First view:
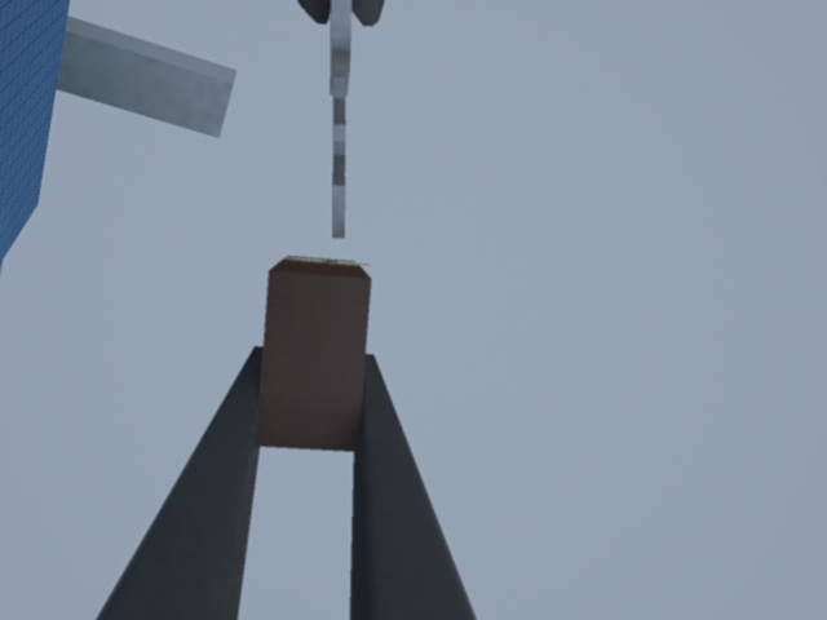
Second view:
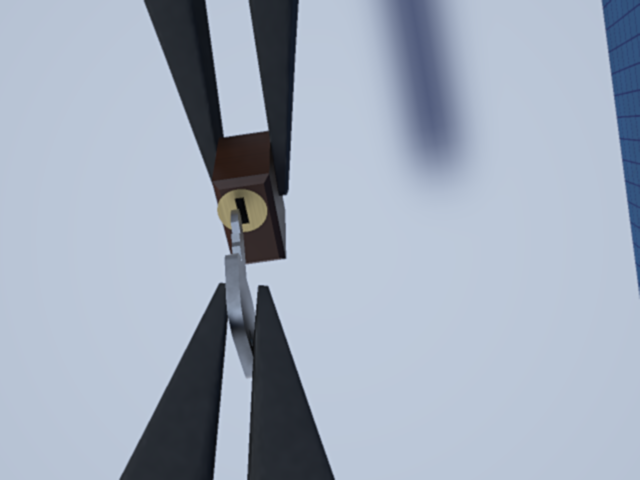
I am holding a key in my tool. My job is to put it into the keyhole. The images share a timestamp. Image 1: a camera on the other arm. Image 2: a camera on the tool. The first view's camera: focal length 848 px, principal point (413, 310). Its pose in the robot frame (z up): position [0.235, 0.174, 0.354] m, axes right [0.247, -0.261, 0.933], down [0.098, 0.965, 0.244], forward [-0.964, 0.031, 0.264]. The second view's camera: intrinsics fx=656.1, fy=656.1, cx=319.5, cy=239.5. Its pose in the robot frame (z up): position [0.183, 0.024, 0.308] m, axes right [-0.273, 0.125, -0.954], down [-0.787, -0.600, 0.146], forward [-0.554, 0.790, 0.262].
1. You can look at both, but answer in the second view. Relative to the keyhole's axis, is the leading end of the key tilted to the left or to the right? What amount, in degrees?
Left, 6 deg
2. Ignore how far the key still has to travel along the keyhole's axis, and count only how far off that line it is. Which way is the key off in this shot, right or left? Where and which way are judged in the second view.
It's off to the left.
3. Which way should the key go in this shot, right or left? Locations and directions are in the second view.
It should go right.
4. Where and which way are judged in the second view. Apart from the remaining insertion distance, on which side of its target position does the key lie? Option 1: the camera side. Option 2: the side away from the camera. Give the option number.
1
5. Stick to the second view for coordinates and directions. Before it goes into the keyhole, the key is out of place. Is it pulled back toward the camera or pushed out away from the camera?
Pulled back
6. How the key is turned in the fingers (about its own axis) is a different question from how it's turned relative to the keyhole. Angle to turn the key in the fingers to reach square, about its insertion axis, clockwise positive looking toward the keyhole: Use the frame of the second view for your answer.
+14°
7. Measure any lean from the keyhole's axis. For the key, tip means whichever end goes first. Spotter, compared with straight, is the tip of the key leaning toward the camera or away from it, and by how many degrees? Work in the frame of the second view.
Toward the camera, 7°
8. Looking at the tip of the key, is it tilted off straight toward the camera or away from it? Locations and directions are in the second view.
Toward
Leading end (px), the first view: (338, 237)
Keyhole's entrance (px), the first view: (329, 261)
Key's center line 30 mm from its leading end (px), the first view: (339, 60)
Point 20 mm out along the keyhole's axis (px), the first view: (338, 142)
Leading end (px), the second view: (235, 212)
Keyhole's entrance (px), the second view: (242, 210)
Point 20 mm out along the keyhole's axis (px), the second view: (238, 251)
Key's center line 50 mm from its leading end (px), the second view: (245, 354)
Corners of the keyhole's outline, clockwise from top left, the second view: (234, 198), (243, 197), (249, 223), (240, 224)
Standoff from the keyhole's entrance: 4.2 mm
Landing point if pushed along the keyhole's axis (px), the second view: (236, 205)
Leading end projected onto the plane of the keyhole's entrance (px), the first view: (336, 262)
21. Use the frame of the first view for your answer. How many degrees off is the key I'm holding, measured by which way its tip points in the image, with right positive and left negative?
4°
